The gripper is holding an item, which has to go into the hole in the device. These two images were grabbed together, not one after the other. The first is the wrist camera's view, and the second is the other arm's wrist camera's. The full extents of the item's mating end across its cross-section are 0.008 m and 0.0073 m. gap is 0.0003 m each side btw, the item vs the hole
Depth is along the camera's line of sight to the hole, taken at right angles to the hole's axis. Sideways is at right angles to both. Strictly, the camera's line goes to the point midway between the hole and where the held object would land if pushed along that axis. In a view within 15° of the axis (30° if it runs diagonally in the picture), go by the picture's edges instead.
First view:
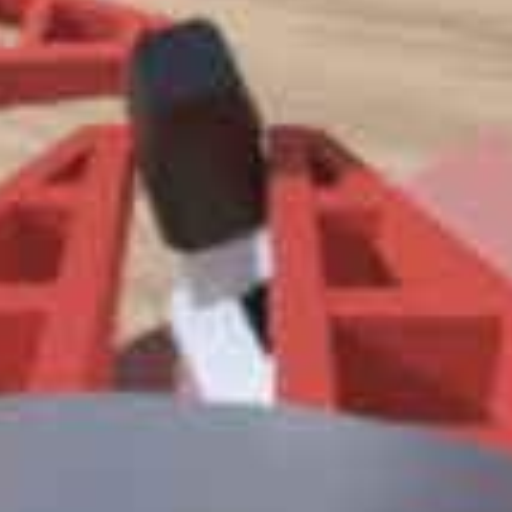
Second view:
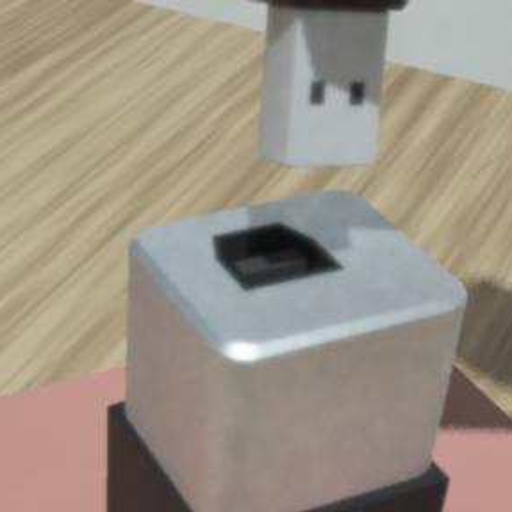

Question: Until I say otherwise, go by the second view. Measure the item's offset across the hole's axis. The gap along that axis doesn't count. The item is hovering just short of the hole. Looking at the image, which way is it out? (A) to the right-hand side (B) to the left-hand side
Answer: A

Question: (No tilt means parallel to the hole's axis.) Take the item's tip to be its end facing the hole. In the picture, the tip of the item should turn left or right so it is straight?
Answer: left

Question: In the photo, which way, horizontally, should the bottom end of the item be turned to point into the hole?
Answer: Left

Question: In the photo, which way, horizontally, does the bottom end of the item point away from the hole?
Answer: Right

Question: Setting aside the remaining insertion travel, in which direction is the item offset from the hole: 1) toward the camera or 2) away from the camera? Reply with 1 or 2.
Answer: 1

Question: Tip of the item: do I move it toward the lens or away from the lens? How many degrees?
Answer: Away from the lens, 18.4°

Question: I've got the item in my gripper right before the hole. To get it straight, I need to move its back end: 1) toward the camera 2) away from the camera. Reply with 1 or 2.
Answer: 1

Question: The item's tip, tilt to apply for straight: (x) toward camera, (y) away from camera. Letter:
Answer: y
